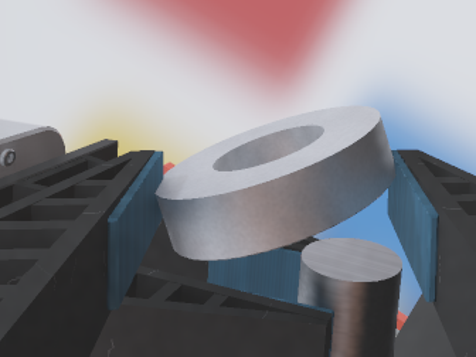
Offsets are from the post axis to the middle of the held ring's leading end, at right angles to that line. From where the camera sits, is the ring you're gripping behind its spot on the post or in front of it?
In front
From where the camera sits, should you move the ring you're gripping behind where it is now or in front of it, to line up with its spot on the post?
Behind
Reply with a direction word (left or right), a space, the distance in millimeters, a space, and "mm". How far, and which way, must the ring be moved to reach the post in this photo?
right 15.4 mm
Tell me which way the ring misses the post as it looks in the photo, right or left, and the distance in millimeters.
Left, 15.4 millimeters
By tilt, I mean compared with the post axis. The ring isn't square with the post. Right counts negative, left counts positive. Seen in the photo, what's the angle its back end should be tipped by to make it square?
-22°
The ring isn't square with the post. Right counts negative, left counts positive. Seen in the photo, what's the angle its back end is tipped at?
22°
